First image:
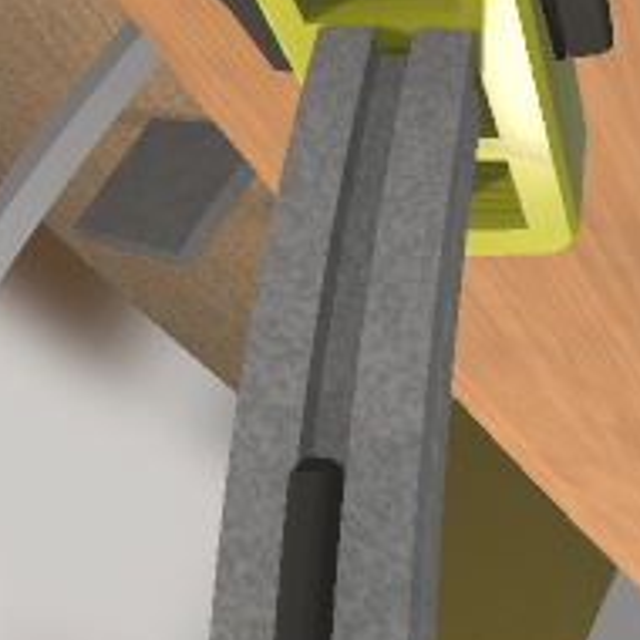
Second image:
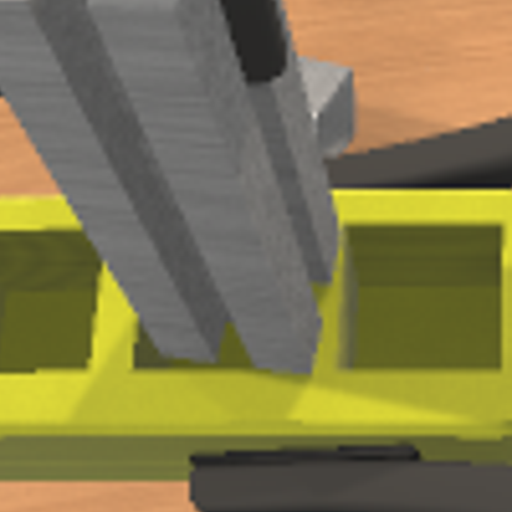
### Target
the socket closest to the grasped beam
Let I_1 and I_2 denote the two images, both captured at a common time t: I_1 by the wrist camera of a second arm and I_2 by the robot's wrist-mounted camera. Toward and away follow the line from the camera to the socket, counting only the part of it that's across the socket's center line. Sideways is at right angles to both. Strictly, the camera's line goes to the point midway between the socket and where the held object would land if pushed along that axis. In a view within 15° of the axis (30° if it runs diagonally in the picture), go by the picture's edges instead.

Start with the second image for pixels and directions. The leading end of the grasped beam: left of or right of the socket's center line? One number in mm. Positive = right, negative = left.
4.3

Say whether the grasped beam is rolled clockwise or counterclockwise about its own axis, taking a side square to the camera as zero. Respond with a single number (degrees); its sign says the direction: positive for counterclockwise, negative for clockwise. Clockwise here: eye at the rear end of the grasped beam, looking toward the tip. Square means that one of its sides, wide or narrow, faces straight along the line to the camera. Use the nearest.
-33

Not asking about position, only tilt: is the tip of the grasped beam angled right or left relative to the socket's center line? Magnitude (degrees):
Right, 1°

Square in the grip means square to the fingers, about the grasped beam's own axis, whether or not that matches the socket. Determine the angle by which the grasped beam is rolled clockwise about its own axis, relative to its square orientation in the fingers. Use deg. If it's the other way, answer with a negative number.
8

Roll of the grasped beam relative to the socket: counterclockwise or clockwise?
Clockwise

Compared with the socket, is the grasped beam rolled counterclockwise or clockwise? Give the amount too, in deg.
Clockwise, 8°
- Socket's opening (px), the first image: [412, 96]
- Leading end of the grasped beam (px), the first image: [403, 76]
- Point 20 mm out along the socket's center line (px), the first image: [389, 221]
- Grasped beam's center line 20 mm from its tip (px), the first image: [379, 205]
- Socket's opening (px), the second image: [216, 295]
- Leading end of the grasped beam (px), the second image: [252, 293]
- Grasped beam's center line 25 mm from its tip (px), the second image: [214, 205]
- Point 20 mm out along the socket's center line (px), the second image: [186, 225]
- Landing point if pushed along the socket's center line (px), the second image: [252, 295]
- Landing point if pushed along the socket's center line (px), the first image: [403, 74]

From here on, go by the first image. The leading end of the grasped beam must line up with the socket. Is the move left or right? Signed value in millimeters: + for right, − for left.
1.8

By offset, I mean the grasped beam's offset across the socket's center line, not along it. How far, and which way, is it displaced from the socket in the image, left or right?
1.8 mm left
